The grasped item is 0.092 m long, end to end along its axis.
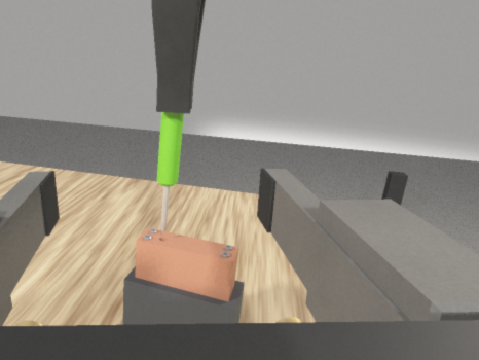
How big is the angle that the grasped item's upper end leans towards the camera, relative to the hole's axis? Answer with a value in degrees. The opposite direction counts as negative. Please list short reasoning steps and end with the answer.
If it were straight, the grasped item would be seen about 64° from end-on
It's seen about 61° from end-on
Its upper end leans 64 - 61 = 3° nearer to the camera, so its bottom points further from the camera
Answer: 3

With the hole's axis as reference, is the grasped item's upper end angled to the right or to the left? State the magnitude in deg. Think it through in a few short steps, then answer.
Bottom at [162, 233]
50 mm back along its center line: [169, 157]
If it were straight, that would be at [167, 156]
The difference has a component of 2.1 px to the right
At about 1.72 px/mm, that's 2.1 / 1.72 = 1.2 mm
Its upper end leans asin(1.2 / 50) = 1° that way, so its bottom points to the left
Answer: right, 1 degree

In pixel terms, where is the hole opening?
[163, 239]

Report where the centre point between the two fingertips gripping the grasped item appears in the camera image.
[175, 109]

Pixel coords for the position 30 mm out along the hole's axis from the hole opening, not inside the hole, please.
[165, 194]

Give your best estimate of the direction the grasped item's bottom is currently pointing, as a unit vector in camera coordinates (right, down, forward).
[-0.07, 0.93, 0.35]

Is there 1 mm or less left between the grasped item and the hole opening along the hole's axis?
no

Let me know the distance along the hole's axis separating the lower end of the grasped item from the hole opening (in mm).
4.6 mm

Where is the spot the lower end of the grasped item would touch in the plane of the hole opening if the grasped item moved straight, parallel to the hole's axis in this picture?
[162, 240]
